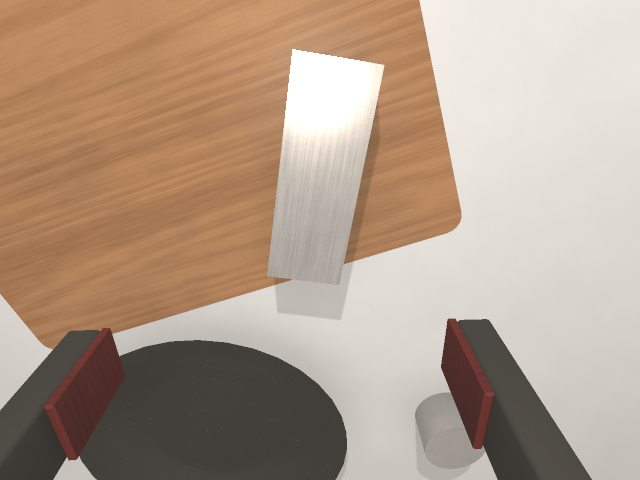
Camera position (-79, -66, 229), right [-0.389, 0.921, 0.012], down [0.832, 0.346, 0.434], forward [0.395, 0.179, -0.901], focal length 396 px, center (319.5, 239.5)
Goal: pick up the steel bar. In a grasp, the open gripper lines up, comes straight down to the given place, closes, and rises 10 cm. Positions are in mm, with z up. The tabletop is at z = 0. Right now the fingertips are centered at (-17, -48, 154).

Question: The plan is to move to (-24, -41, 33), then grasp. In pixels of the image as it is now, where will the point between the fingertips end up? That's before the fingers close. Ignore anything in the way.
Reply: (317, 180)

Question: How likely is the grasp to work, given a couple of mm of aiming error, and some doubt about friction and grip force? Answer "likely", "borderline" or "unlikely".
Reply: unlikely
